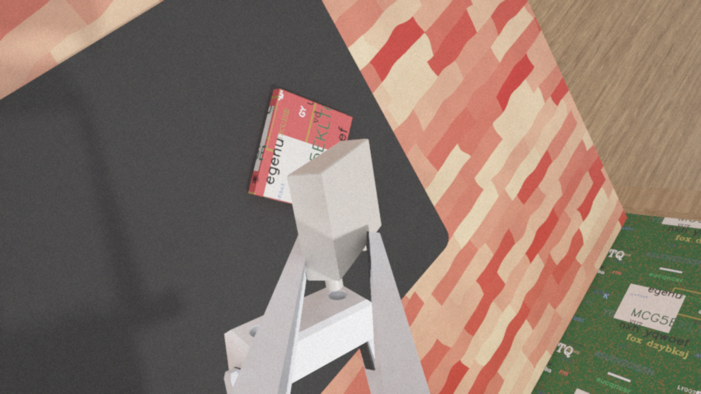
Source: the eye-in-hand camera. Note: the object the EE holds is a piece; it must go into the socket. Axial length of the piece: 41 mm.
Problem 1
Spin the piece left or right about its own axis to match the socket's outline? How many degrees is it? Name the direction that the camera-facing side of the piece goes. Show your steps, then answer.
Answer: Across its leading end, its midline runs from [344, 266] to [358, 266]
Matched to the socket, that would run from [346, 265] to [355, 268]
So it's rolled about 31° right
So: left, 31°
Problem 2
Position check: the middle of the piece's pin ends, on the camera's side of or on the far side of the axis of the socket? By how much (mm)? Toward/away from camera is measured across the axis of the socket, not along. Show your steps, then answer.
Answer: Leading end at [351, 266], socket at [300, 311]
Gap along the axis ≈ 10.2 mm
Pushed straight in, it lands at [351, 291]
Its miss has a component of 16.8 px away from the camera
Scale that way ≈ 1.51 px/mm
Offset = 16.8 / 1.51 = 11.1 mm
So: far side, 11.1 mm
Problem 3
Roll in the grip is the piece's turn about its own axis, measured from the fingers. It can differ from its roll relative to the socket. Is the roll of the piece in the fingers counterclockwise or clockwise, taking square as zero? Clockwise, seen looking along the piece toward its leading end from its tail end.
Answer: clockwise
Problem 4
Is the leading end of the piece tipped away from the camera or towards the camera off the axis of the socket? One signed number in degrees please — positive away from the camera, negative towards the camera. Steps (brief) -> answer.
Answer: If it were straight, the piece would be seen about 62° from end-on
It's seen about 66° from end-on
Its tail end leans 66 - 62 = 4° away from the camera, so its leading end points towards the camera
So: -4
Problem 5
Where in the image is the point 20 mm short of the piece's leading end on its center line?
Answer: [342, 214]
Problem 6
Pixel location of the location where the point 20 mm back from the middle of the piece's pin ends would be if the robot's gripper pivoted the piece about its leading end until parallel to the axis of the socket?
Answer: [349, 215]
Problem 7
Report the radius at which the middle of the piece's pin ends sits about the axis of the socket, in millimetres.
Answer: 21.4 mm
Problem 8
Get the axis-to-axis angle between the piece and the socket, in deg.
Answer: 8°
